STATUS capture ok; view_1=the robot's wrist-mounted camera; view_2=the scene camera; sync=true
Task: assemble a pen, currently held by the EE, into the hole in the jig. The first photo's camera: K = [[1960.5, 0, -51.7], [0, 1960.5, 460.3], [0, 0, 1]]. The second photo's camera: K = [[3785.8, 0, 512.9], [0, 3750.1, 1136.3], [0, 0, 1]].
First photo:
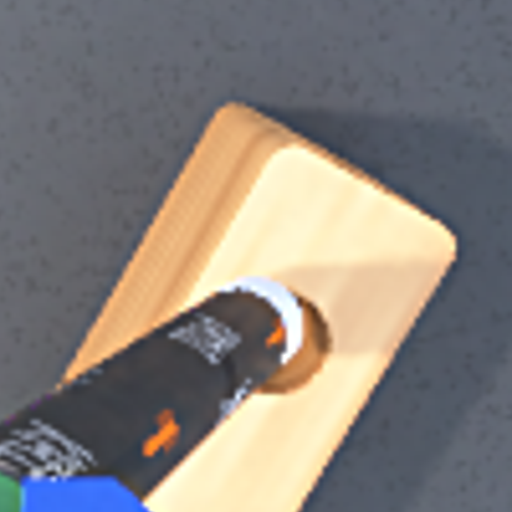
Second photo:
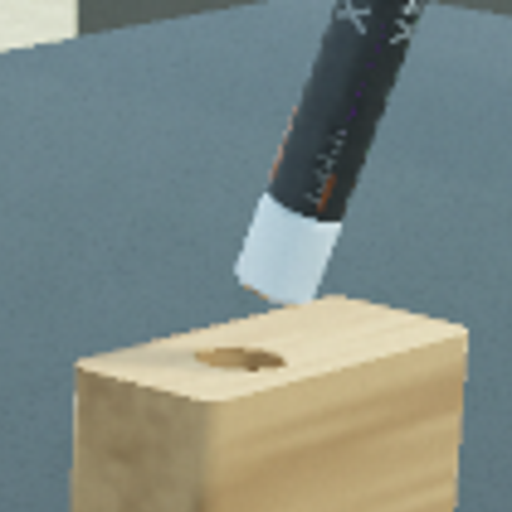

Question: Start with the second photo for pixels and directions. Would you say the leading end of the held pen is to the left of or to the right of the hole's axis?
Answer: Right

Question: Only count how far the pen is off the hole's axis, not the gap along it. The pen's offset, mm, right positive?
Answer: 4 mm

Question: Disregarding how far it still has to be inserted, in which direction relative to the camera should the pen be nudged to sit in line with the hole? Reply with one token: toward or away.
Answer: away

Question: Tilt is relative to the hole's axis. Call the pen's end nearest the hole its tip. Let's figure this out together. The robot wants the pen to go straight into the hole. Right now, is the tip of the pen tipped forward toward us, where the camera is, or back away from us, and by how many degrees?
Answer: Back away from us, 8 degrees.

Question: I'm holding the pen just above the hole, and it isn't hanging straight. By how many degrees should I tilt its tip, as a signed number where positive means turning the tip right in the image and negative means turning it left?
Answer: 16°

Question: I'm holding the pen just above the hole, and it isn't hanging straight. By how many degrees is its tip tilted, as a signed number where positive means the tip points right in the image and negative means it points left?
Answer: -16°

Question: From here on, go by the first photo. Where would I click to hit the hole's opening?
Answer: x=276, y=343

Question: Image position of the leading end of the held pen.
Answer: x=254, y=324

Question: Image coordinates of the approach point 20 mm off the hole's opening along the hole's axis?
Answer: x=307, y=386

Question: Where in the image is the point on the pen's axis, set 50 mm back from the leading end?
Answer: x=164, y=395

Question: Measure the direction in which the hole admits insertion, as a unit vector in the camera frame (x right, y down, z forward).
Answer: [0.00, -0.28, 0.96]

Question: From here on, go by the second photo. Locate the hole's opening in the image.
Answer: x=240, y=357

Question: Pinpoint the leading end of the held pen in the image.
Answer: x=272, y=289

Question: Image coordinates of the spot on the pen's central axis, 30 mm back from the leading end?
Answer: x=353, y=74

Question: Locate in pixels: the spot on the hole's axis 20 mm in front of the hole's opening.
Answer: x=248, y=204

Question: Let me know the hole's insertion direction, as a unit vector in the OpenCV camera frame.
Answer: [-0.08, 0.90, 0.44]

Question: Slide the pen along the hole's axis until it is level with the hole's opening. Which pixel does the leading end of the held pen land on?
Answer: x=267, y=369

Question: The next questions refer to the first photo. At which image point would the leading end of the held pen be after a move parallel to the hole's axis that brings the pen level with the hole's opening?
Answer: x=240, y=304

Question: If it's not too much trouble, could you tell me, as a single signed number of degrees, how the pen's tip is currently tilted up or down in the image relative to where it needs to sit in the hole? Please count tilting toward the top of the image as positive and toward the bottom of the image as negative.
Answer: -5°

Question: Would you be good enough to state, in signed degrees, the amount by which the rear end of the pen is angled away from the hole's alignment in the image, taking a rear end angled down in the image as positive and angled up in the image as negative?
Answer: -5°
